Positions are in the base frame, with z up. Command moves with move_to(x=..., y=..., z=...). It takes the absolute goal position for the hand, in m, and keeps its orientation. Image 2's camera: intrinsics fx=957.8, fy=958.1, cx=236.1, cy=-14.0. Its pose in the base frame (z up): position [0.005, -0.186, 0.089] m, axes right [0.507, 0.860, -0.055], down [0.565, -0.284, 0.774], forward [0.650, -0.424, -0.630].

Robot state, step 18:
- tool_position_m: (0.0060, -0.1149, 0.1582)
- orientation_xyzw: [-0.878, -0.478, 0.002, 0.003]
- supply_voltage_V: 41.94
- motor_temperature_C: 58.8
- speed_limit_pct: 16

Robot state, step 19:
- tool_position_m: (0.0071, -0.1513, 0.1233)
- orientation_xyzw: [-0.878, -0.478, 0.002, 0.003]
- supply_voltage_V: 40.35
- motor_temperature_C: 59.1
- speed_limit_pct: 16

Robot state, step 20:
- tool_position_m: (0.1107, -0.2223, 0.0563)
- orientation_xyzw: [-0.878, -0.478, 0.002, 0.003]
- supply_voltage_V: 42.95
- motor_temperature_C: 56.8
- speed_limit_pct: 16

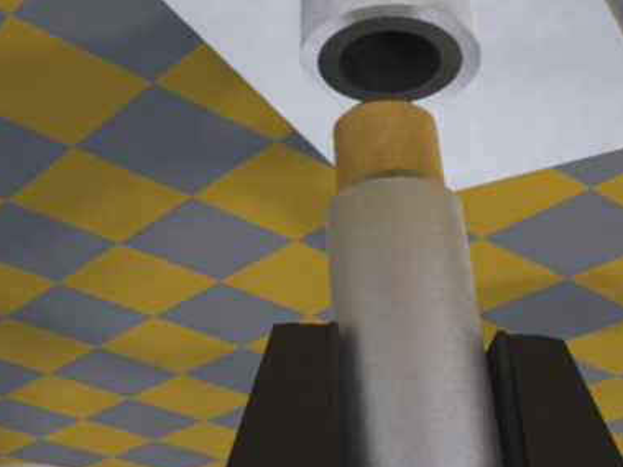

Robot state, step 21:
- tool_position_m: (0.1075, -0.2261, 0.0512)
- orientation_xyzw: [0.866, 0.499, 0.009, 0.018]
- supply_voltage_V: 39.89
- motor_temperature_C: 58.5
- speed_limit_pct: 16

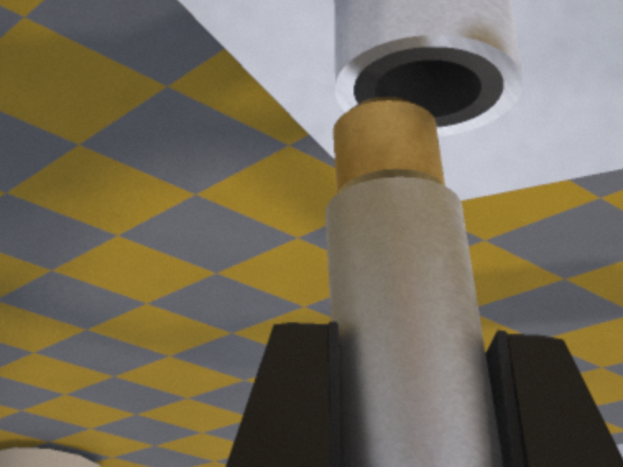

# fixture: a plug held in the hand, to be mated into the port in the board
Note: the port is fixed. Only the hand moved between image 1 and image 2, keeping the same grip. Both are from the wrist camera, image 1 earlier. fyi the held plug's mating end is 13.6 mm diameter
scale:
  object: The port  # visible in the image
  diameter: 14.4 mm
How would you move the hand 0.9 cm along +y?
move_to(x=0.1075, y=-0.2171, z=0.0512)
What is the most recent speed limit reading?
16%
